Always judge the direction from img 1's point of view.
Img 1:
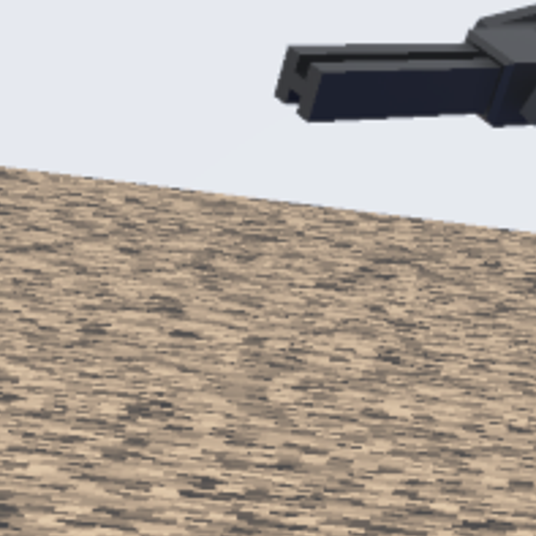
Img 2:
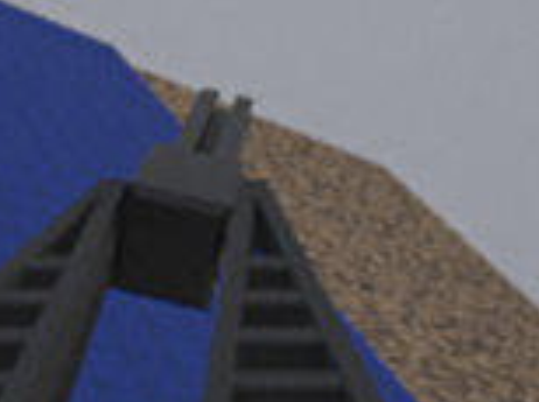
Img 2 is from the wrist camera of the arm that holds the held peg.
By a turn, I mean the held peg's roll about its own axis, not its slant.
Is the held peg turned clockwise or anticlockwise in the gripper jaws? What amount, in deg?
12.3° anticlockwise

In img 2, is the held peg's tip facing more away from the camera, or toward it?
away
